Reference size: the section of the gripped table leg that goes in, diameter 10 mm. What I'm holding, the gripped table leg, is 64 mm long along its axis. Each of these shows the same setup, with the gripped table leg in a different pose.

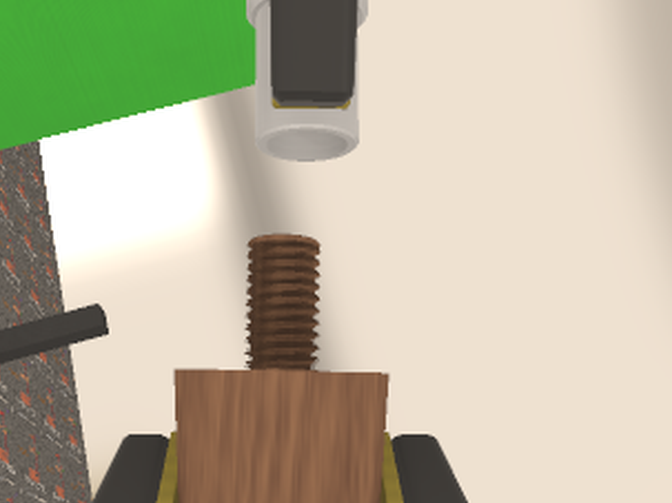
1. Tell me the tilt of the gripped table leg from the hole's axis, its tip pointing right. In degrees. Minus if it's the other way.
1
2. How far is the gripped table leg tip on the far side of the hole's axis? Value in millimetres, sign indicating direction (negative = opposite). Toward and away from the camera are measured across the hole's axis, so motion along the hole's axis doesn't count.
0
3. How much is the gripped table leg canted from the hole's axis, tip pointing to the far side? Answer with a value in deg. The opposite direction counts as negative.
1
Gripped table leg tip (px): [284, 242]

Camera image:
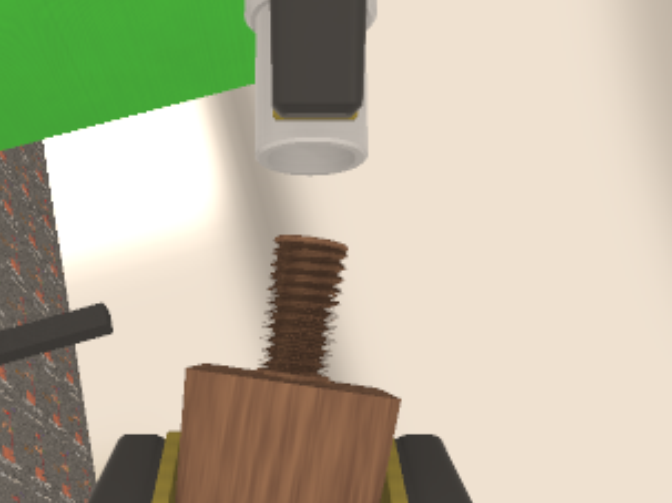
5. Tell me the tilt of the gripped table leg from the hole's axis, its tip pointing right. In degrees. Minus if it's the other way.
8
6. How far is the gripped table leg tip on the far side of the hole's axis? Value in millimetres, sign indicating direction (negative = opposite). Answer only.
5
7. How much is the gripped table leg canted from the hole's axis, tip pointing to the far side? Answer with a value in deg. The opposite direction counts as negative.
-5
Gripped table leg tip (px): [311, 241]

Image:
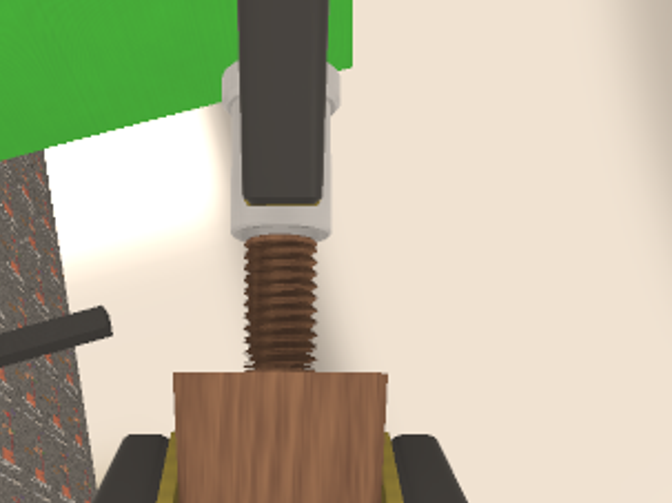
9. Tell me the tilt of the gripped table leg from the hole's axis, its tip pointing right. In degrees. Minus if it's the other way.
0
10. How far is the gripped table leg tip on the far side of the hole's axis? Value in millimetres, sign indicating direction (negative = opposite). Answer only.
-5
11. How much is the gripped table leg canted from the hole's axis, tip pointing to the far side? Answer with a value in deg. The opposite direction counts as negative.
0
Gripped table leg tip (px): [280, 241]

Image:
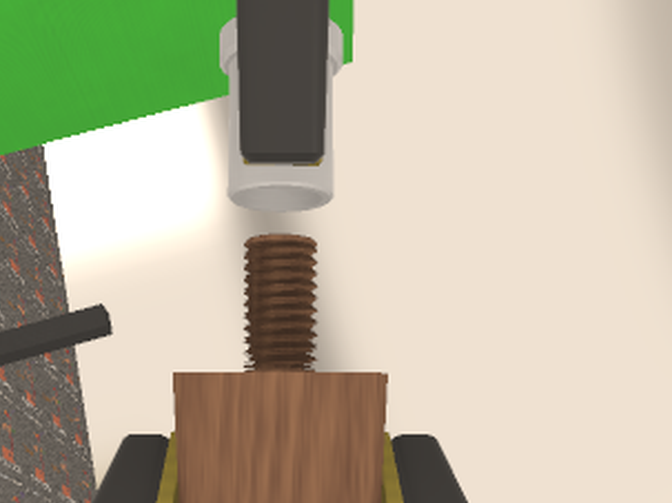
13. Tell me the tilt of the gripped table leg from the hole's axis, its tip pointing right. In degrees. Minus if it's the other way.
0
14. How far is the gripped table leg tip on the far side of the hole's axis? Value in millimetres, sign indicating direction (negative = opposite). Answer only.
0
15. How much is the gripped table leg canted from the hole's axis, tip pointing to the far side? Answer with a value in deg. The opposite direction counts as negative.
0
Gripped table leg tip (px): [280, 241]

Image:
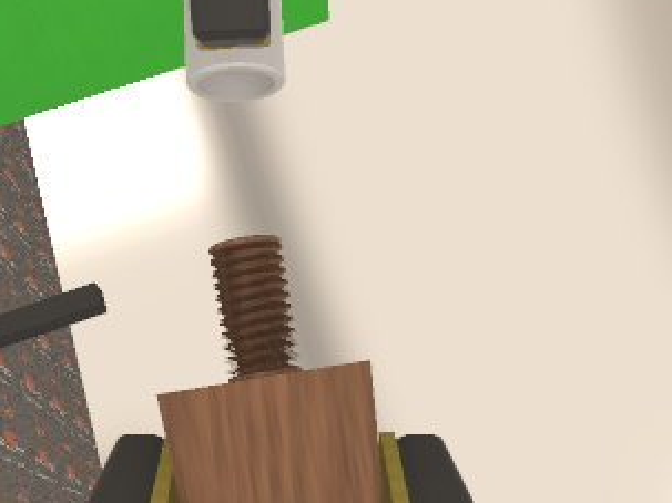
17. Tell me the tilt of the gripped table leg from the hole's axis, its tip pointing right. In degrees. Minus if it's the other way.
-6
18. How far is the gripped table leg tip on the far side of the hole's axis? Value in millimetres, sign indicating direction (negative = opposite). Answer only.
-6
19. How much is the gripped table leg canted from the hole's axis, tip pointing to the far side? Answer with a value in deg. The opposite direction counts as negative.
1
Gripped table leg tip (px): [244, 243]

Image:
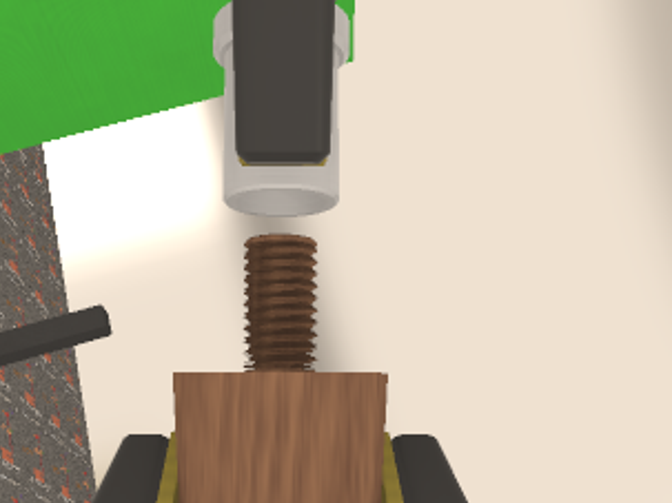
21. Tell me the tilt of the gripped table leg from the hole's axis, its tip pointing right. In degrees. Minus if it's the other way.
0
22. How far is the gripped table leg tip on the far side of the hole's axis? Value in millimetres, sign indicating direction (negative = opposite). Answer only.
9
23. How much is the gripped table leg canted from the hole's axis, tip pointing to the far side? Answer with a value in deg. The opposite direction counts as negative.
0
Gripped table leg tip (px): [280, 241]

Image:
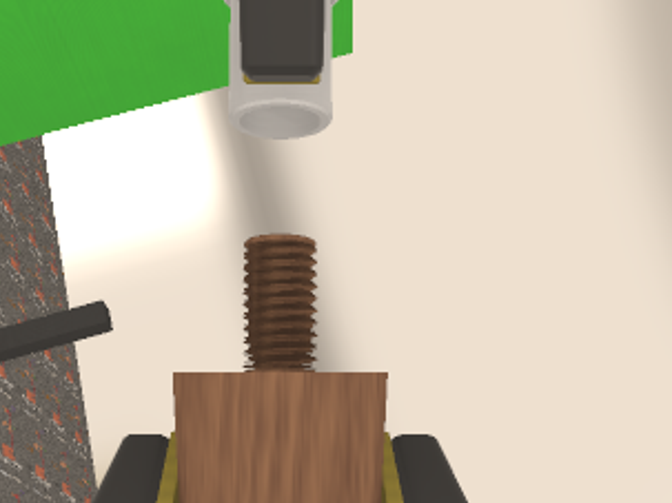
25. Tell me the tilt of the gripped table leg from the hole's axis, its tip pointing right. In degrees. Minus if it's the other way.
0
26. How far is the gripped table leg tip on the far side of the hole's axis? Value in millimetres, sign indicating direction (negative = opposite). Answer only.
0
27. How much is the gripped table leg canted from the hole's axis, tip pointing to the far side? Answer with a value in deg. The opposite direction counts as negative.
0
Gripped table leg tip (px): [280, 241]

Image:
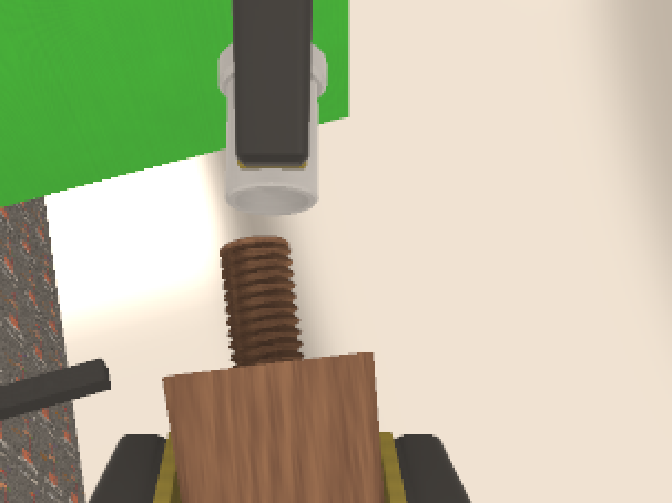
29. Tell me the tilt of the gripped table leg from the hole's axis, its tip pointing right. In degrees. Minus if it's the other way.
-7
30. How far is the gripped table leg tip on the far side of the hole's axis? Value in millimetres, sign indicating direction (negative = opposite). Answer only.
-10
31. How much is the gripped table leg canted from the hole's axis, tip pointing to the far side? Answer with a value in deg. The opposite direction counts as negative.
1
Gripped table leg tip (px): [254, 246]
